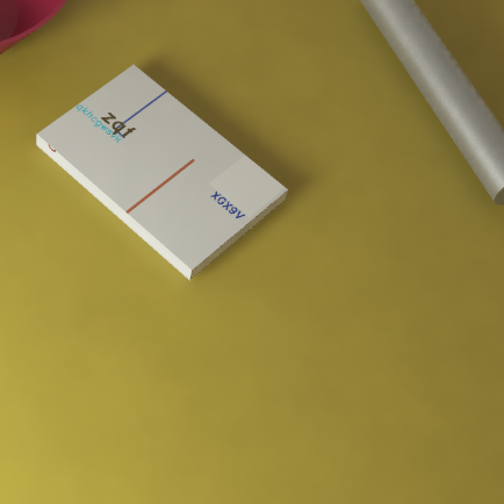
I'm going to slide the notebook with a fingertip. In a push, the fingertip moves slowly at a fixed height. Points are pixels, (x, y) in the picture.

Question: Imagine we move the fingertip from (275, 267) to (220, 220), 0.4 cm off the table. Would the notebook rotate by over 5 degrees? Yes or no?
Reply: No
